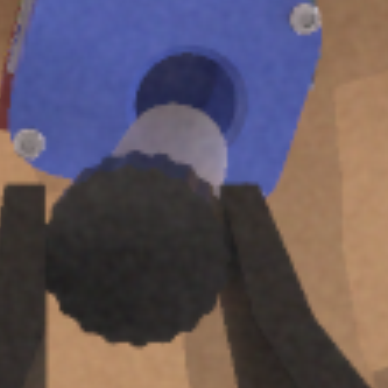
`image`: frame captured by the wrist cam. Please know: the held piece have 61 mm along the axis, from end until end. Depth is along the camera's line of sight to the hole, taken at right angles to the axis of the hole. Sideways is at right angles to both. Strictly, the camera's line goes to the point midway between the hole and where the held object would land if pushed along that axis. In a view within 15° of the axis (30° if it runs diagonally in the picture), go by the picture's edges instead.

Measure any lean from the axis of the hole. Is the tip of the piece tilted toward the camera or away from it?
away

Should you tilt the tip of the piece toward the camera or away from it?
toward

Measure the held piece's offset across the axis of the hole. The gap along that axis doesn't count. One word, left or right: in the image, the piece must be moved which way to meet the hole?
right

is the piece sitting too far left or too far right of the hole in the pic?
too far left

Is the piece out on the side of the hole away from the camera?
Yes

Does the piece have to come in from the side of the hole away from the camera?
Yes

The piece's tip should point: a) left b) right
a

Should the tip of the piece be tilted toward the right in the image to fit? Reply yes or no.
no
